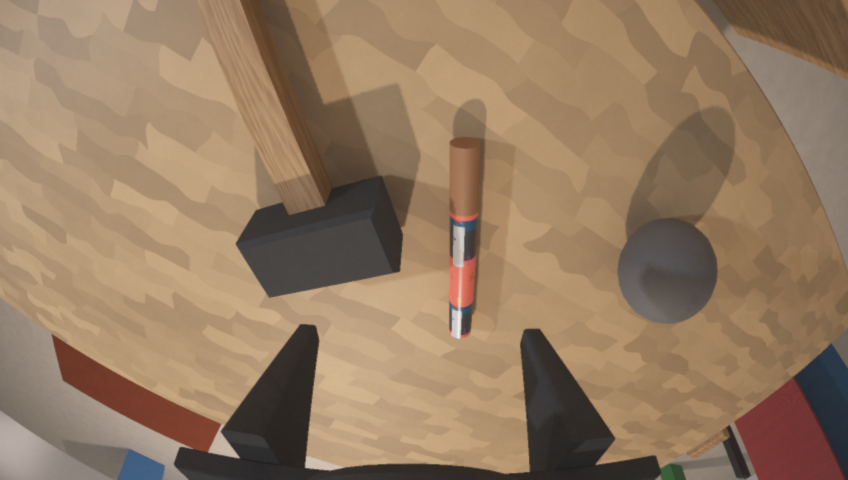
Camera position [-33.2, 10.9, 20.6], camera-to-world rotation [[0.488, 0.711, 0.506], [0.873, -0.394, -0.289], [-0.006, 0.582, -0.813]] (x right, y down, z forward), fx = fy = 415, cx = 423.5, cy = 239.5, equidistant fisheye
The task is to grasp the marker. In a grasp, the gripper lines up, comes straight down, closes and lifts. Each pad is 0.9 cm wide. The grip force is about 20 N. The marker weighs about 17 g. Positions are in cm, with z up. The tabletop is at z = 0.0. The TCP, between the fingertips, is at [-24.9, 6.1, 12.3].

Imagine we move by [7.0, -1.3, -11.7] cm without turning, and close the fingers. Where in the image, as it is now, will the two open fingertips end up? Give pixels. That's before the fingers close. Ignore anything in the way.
[409, 264] and [509, 266]

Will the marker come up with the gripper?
Yes

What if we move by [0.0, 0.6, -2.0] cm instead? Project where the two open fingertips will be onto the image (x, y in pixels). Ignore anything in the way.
[342, 283] and [527, 286]

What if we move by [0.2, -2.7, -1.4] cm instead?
[273, 328] and [445, 335]

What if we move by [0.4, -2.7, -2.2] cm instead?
[282, 315] and [448, 321]

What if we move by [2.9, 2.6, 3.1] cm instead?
[439, 448] and [643, 432]

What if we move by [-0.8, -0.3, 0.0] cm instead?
[293, 319] and [503, 324]

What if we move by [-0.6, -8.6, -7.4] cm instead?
[219, 269] and [330, 273]

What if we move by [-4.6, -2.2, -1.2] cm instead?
[188, 233] and [383, 236]
